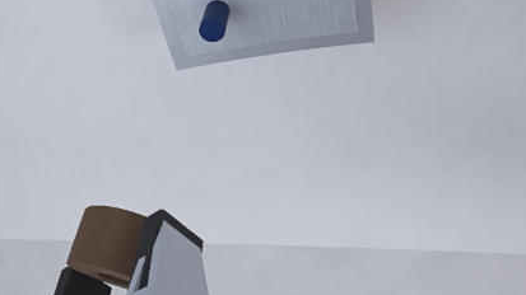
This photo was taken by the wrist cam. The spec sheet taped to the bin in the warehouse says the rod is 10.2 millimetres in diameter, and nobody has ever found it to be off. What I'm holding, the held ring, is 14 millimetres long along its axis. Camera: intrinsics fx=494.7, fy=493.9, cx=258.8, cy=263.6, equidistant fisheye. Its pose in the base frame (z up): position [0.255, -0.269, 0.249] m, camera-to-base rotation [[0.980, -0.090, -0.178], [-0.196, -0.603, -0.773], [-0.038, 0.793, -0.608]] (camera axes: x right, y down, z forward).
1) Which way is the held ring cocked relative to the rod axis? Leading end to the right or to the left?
Right

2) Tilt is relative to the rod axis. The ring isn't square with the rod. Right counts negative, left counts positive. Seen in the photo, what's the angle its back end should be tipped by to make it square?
-4°

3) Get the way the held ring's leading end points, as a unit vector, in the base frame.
[0.29, 0.34, -0.90]

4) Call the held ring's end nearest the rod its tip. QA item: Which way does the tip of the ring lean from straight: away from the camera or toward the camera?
The tip leans 26° toward the camera.

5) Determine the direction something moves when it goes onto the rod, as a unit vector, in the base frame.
[0.00, 0.00, -1.00]

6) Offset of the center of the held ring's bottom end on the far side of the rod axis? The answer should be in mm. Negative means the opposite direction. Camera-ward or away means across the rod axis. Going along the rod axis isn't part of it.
+11.2

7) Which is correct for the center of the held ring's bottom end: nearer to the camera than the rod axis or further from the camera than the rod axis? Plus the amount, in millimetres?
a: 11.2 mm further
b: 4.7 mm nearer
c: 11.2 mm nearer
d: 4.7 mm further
a

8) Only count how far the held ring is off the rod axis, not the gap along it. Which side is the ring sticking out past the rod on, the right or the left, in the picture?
left

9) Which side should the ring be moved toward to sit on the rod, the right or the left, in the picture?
right

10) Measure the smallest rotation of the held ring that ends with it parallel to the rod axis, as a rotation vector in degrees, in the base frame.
[-20, 17, 0]
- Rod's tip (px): [212, 30]
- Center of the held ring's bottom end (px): [134, 226]
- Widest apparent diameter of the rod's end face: 27 px
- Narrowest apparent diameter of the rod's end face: 23 px
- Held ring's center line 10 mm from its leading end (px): [122, 263]
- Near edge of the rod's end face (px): [215, 19]
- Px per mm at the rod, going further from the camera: 2.3
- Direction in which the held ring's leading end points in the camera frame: [0.25, -0.94, 0.23]
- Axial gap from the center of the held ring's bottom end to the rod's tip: 93.7 mm
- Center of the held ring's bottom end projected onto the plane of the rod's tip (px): [187, 49]
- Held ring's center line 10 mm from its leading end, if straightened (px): [126, 256]
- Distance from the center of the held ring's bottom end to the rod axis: 13.3 mm
